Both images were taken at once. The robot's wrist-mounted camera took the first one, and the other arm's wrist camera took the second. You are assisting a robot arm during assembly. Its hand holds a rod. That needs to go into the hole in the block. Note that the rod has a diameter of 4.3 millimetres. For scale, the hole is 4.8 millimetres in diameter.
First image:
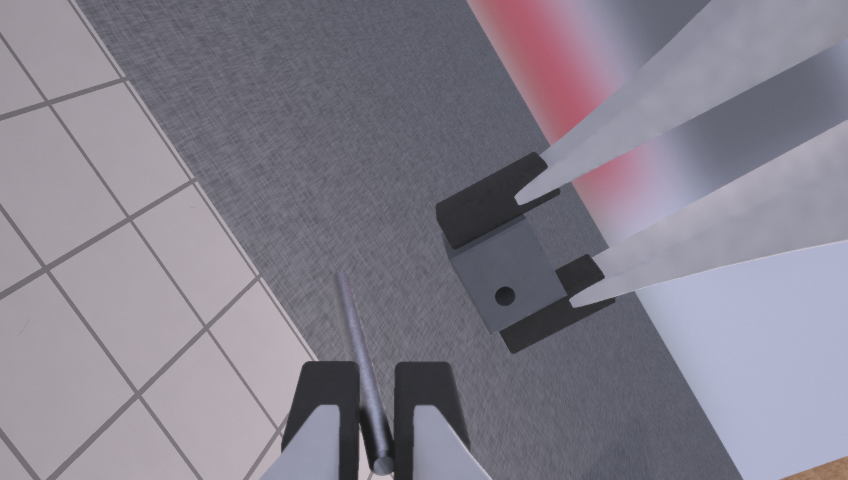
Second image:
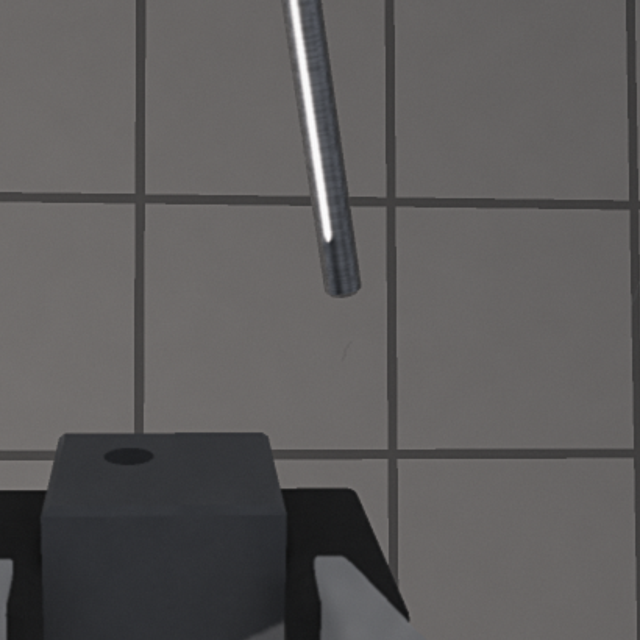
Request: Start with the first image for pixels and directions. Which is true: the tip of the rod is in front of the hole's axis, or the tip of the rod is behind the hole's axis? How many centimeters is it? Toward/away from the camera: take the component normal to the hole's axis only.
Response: In front, 1.27 cm
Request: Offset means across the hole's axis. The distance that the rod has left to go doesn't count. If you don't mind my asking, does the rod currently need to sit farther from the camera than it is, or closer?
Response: farther
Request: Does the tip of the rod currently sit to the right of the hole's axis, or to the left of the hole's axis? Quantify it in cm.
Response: Left, 3.64 cm
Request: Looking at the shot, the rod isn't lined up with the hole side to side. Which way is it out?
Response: Left
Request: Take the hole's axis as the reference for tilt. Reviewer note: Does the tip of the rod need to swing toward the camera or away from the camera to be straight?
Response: The tip needs to swing 8° away from the camera.
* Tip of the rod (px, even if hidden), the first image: (339, 279)
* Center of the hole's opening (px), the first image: (505, 296)
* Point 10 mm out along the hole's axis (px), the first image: (511, 309)
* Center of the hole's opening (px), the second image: (128, 456)
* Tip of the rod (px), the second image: (343, 293)
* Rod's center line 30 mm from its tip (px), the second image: (306, 36)
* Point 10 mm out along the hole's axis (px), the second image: (127, 355)
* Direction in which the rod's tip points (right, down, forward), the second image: [0.17, 0.94, 0.29]
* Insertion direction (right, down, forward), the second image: [-0.01, 0.97, 0.23]
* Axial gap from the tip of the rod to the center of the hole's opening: 0.89 cm
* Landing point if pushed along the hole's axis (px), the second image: (341, 367)
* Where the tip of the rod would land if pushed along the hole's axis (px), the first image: (341, 269)
